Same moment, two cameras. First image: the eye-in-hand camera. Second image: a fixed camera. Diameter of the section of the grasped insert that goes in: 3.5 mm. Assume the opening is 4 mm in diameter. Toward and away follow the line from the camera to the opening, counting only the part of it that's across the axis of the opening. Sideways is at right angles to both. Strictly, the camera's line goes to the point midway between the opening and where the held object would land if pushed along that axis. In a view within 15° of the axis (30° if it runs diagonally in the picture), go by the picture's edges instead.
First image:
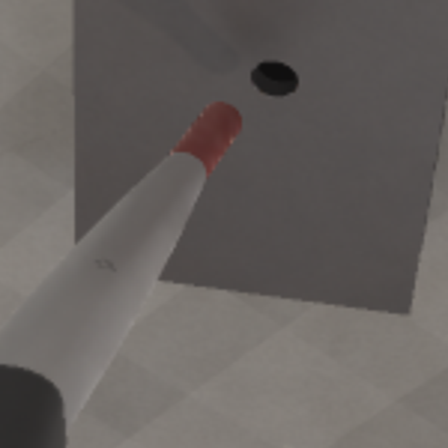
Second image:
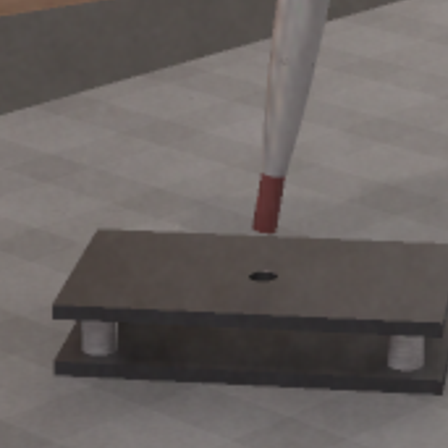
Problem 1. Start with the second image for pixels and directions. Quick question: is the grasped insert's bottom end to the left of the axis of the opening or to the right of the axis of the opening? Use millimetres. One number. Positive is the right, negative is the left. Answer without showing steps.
0.2
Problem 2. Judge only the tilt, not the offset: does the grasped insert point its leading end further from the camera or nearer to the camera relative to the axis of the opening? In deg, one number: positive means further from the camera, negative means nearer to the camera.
-7
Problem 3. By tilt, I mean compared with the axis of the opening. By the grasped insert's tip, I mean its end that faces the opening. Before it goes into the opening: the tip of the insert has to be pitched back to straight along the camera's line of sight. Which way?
Away from the lens
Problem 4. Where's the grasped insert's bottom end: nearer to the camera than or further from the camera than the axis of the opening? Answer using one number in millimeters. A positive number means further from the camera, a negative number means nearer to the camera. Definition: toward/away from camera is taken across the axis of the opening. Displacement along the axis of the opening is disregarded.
3.1
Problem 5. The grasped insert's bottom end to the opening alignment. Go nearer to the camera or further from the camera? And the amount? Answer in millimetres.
Nearer, 3.1 mm
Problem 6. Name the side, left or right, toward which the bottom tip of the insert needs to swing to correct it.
right
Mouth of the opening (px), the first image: (274, 79)
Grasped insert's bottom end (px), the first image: (222, 119)
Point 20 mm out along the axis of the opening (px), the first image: (219, 244)
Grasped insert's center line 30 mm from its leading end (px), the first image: (57, 344)
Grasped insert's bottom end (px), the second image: (263, 230)
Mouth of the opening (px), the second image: (262, 276)
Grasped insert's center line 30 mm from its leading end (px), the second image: (299, 24)
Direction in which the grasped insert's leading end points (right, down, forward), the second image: [-0.16, 0.98, 0.11]
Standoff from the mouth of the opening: 5.7 mm
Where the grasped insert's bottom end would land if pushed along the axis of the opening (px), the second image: (264, 268)
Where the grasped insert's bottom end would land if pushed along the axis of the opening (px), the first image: (238, 76)
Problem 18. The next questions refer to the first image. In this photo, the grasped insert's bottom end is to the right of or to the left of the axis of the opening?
Left
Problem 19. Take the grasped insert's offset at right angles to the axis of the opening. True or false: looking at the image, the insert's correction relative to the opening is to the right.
True
